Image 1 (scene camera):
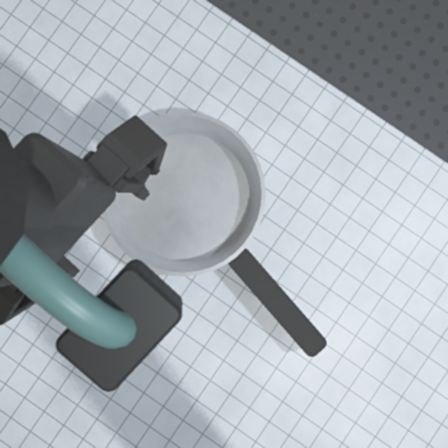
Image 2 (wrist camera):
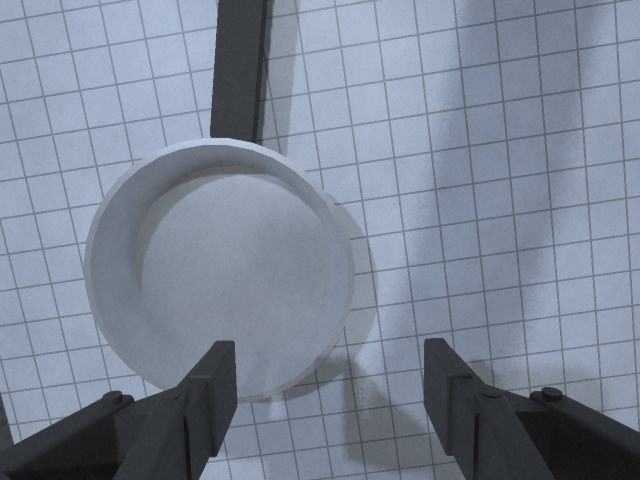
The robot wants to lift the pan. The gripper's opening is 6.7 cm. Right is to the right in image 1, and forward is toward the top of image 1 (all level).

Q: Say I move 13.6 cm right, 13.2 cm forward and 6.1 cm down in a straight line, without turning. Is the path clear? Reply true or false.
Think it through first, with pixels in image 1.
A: Path of the gripper's tip: [99, 223] to [277, 73]
Height above the table: 10.7 cm to 4.6 cm
Nothing is in the way.
Answer: true
